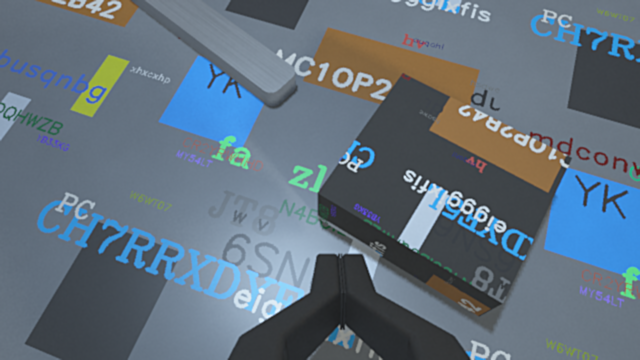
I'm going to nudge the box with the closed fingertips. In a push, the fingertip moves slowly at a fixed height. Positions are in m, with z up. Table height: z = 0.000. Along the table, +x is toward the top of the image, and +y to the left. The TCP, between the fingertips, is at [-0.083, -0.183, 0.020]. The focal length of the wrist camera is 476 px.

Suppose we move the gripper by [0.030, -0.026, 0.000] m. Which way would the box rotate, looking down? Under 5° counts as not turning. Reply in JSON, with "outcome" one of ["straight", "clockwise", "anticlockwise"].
{"outcome": "clockwise"}

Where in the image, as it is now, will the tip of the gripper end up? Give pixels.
[407, 193]

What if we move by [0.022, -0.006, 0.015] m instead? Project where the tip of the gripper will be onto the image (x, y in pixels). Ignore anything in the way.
[359, 195]
